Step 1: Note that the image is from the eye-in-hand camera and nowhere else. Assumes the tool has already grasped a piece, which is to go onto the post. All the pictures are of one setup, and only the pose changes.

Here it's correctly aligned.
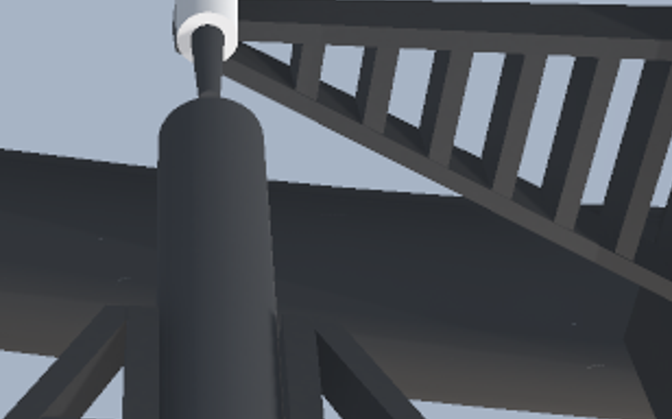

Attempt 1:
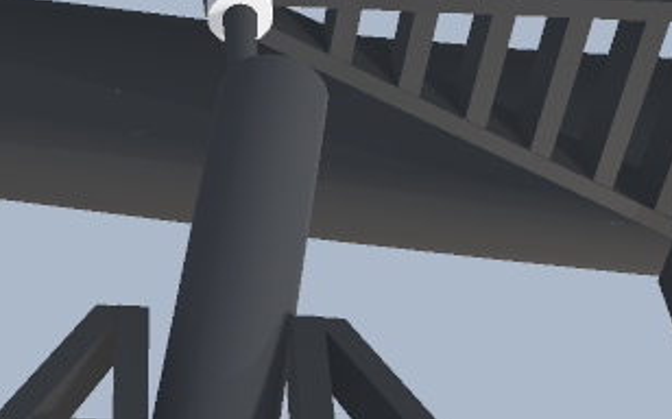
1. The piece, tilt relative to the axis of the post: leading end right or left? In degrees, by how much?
Right, 9 deg
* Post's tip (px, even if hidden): [242, 91]

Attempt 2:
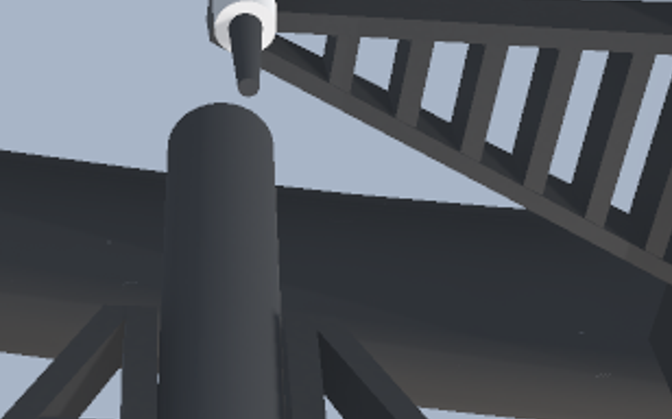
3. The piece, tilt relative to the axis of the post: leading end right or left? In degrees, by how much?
Right, 1 deg
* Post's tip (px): [248, 87]

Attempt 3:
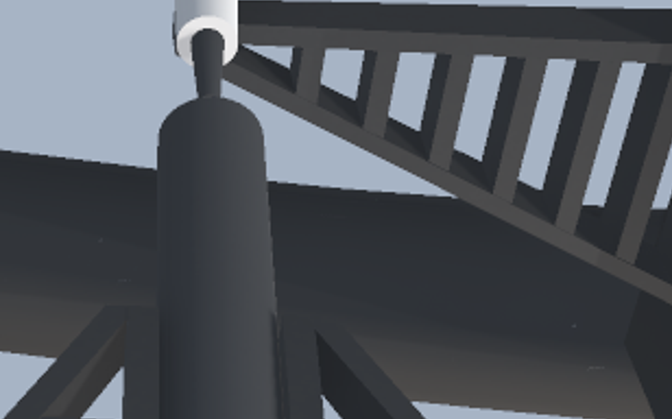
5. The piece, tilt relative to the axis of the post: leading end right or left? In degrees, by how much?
0 deg
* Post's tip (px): [209, 104]

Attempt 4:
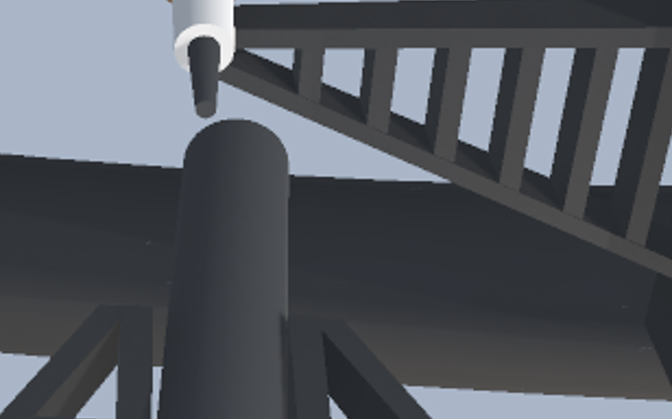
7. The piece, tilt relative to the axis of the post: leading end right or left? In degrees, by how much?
Right, 3 deg
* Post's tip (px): [205, 109]

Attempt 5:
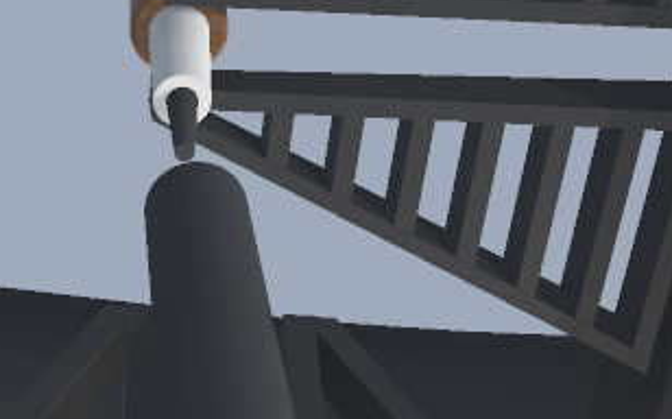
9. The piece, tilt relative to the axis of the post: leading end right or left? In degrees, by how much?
Left, 2 deg
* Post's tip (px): [184, 152]

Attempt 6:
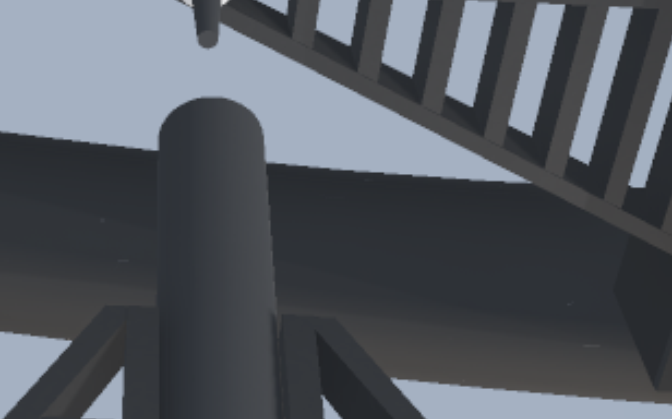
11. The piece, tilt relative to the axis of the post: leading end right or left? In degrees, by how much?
0 deg
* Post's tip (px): [207, 39]

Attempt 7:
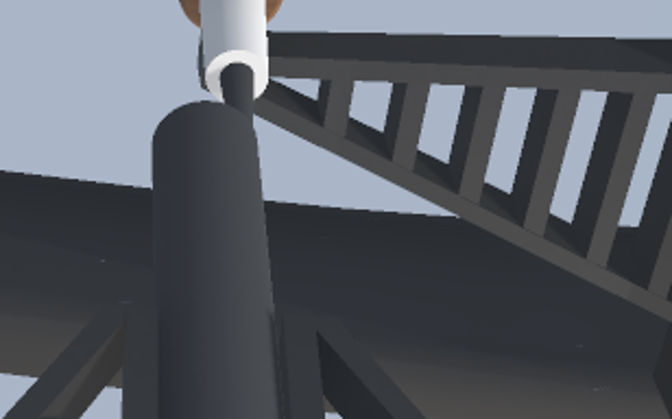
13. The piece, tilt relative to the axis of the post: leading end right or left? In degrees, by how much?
Left, 1 deg
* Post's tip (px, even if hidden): [241, 140]
